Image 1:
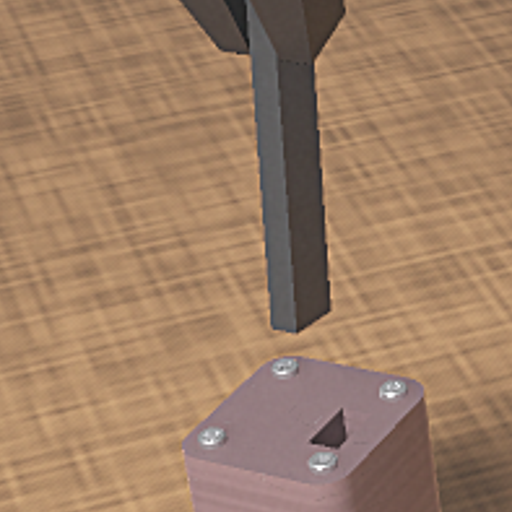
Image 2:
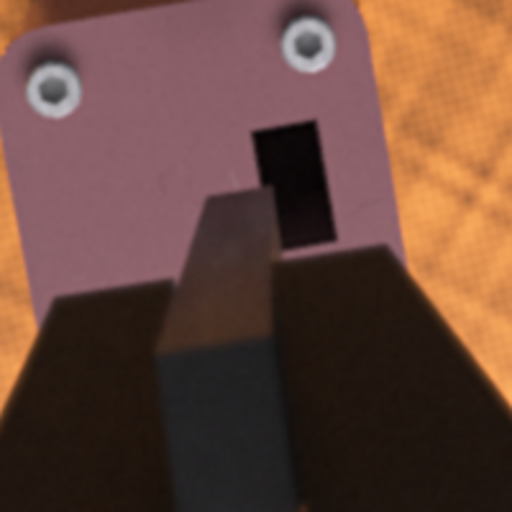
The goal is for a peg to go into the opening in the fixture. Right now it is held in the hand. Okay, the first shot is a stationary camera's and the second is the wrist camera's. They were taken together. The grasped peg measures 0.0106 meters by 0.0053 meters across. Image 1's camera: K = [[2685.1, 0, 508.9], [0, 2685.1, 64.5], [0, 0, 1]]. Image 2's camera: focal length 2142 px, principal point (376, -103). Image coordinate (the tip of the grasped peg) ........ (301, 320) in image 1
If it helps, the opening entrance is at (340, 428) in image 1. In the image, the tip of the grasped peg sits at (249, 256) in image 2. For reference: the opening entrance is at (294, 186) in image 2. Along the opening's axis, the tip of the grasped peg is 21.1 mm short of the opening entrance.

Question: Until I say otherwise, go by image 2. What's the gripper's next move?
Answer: Swing the peg's rear end 8° toward the bottom of the picture, pivoting on its tip. Move the peg 5 mm to the right and 1 mm toward the top of the picture. Then slide it straight in.
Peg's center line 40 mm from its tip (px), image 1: (285, 99)
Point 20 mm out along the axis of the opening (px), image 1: (325, 330)
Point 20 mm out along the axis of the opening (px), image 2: (304, 242)
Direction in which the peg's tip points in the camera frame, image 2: [-0.05, 0.05, 1.00]
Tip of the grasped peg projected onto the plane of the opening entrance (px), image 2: (244, 195)
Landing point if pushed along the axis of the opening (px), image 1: (318, 423)
